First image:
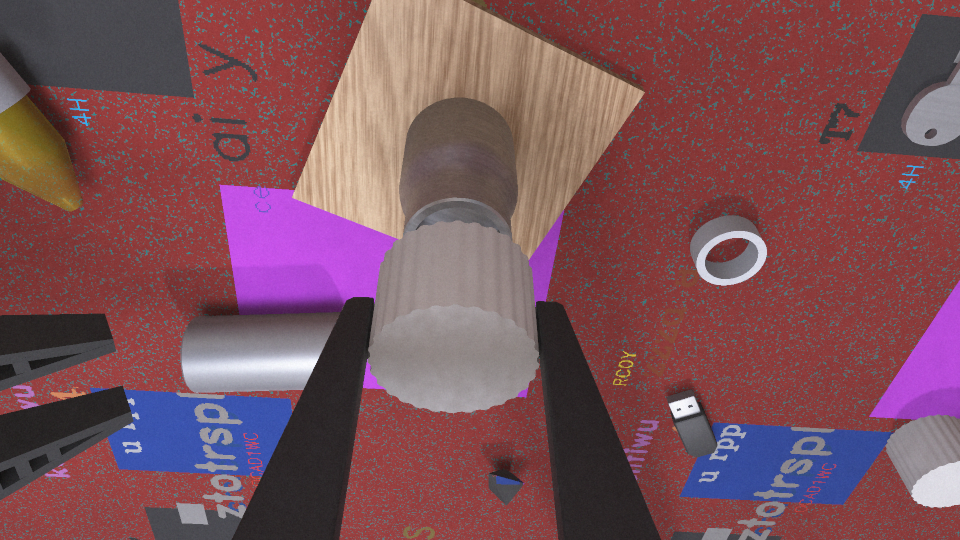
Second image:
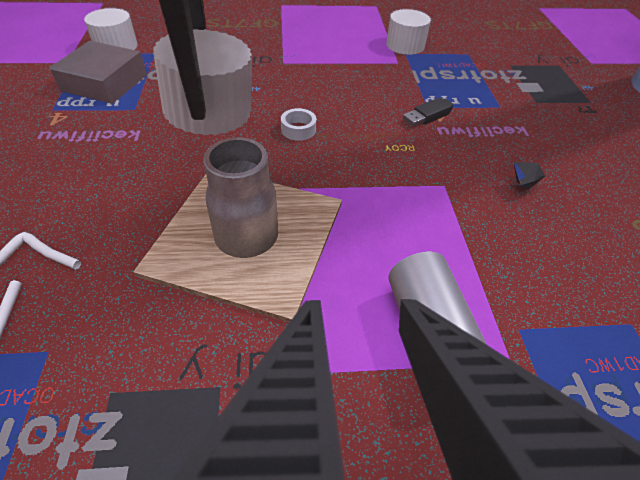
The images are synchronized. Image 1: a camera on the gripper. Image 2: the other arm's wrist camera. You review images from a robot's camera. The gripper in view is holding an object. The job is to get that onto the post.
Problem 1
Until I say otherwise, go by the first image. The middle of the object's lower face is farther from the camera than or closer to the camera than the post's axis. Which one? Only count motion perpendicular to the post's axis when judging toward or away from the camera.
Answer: Closer
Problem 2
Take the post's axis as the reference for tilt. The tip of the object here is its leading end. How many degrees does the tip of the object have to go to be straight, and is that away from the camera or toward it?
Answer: 5°, away from the camera
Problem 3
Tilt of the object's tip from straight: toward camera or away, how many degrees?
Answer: Toward, 5°
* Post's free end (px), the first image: (457, 245)
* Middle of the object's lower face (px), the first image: (455, 279)
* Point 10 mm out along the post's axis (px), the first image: (456, 267)
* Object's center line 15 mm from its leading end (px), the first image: (454, 326)
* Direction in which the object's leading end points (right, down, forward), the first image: [0.00, -0.68, 0.73]
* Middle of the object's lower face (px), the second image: (207, 109)
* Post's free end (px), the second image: (235, 155)
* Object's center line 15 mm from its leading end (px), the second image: (205, 76)
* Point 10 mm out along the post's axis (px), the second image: (233, 138)
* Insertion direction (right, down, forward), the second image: [-0.04, 0.65, 0.76]
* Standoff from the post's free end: 25.8 mm
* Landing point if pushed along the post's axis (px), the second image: (216, 157)
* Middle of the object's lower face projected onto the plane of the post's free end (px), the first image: (457, 217)
